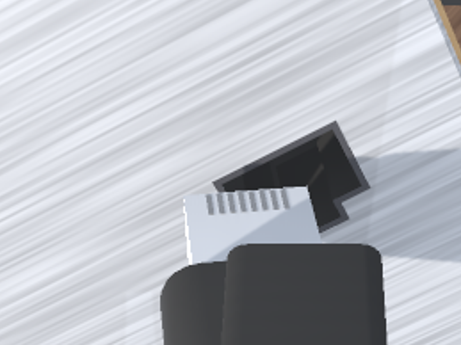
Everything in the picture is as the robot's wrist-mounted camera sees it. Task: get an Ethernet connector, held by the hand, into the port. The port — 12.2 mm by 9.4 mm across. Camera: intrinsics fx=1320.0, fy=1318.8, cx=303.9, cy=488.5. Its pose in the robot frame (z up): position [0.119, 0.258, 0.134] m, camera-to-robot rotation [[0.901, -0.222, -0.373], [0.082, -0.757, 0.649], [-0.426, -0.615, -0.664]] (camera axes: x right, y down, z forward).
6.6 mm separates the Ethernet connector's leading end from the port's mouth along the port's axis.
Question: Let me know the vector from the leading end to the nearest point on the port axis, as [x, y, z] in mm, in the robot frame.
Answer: [4.4, 1.0, -2.7]
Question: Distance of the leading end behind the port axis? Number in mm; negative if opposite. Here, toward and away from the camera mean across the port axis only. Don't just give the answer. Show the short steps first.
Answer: Leading end at (246, 220), port at (292, 185)
Gap along the axis ≈ 6.6 mm
Pushed straight in, it lands at (239, 184)
Its miss has a component of 12.0 px toward the viewer
Scale that way ≈ 8.85 px/mm
Offset = 12.0 / 8.85 = 1.4 mm
Answer: -1.4
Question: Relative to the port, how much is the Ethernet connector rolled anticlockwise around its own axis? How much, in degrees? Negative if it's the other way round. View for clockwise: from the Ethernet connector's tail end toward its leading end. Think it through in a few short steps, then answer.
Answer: Across its leading end, its midline runs from (185, 224) to (306, 215)
Matched to the port, that would run from (192, 246) to (300, 193)
So it's rolled about 25° clockwise
Answer: -25
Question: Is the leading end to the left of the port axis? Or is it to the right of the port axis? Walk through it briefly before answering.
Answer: Leading end at (246, 220), port at (292, 185)
Gap along the axis ≈ 6.6 mm
Pushed straight in, it lands at (239, 184)
Its miss has a component of 51.1 px to the left
Scale that way ≈ 10.08 px/mm
Offset = 51.1 / 10.08 = 5.1 mm
Answer: Left
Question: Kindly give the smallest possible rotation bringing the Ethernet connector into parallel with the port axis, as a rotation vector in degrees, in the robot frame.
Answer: [0, 0, 0]
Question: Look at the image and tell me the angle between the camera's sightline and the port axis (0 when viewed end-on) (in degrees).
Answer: 31°
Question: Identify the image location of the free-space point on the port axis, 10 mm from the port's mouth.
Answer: (305, 240)
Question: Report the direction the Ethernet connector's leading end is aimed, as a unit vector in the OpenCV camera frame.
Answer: [-0.13, -0.68, 0.72]
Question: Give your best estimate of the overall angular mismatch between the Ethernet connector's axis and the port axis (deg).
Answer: 1°
